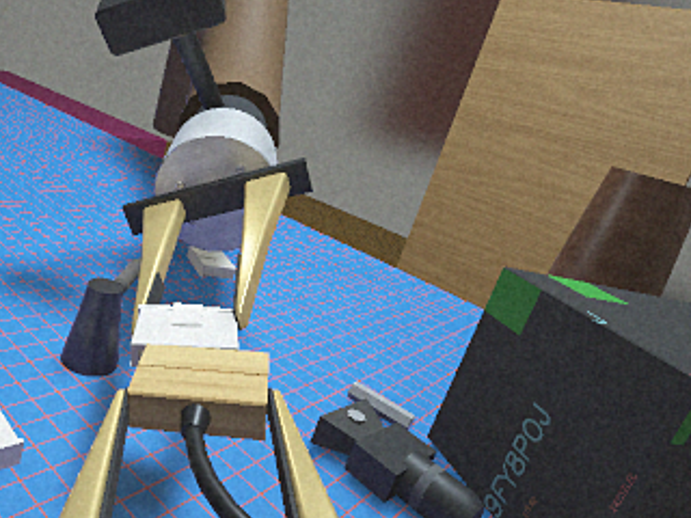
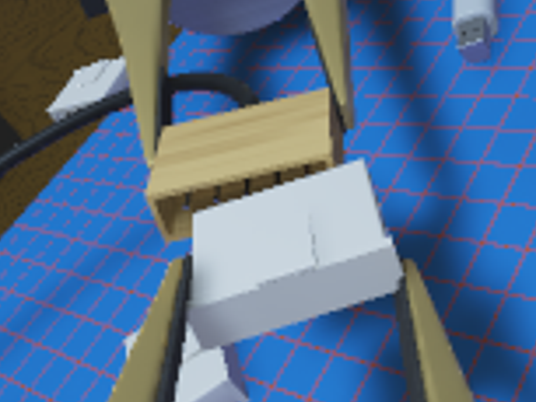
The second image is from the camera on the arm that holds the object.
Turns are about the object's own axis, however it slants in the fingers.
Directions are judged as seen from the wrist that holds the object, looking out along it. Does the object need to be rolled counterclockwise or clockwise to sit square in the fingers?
Clockwise

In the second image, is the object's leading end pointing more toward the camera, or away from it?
Away
